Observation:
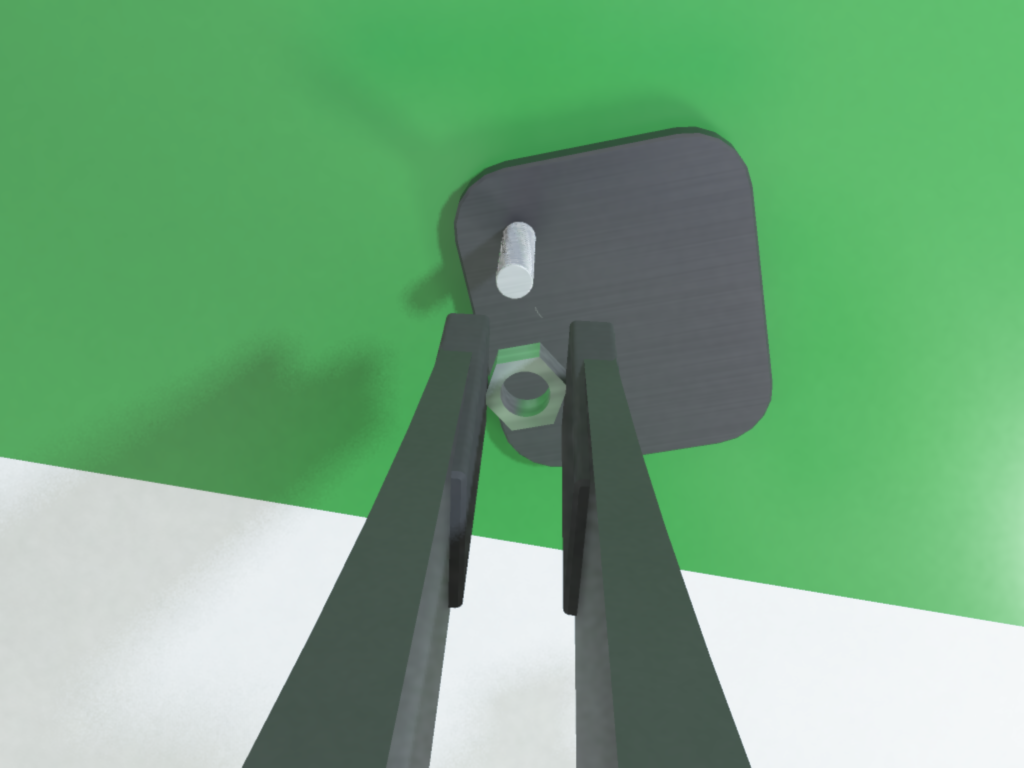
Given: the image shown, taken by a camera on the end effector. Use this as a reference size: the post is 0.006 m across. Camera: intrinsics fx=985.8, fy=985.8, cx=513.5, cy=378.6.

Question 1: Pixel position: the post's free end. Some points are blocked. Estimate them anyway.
(514, 282)
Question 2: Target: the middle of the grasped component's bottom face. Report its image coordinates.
(526, 378)
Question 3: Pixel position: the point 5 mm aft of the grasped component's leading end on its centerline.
(525, 394)
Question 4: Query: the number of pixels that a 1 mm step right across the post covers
6.3
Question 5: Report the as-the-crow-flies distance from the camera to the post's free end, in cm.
15.6 cm
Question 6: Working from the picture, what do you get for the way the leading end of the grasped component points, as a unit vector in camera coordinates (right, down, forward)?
[0.04, -0.41, 0.91]
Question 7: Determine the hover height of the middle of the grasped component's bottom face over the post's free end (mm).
28 mm
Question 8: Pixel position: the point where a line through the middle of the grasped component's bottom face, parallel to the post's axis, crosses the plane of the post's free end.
(531, 295)
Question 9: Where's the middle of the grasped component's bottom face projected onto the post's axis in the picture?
(505, 362)
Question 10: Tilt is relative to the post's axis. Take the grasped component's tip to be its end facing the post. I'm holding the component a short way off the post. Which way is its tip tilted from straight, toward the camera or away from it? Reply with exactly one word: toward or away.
away
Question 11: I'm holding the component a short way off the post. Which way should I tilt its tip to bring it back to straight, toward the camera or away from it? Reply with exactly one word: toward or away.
toward
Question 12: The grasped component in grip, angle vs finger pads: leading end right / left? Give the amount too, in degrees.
0°
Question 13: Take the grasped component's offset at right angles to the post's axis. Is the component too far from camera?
Yes
